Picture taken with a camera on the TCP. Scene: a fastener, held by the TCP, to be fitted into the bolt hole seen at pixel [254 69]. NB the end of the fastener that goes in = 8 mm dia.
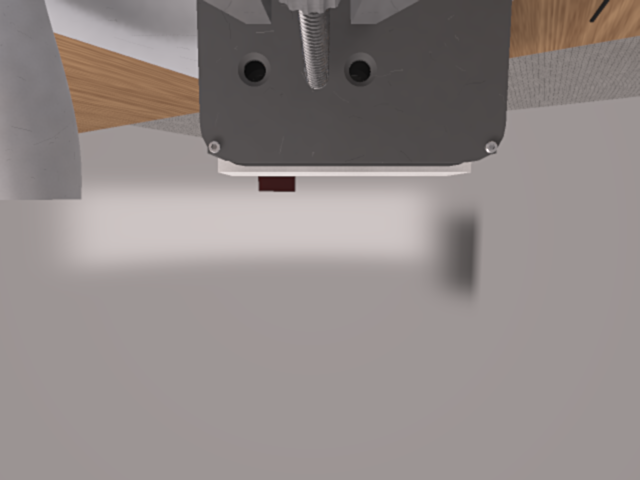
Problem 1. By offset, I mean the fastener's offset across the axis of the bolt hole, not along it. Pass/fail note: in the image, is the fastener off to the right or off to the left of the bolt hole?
Off to the right
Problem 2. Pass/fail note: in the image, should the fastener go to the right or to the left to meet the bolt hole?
To the left
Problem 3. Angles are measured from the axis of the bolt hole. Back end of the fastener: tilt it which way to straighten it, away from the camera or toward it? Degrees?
Toward the camera, 10°
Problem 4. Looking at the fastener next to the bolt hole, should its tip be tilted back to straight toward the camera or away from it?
Its tip should be tilted back away from the camera.
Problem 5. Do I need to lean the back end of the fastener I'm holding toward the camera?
Yes.
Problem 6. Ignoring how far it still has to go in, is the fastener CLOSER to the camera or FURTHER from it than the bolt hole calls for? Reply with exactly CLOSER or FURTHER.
CLOSER
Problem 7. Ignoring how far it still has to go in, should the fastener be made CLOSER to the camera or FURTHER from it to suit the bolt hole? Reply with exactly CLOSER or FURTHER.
FURTHER
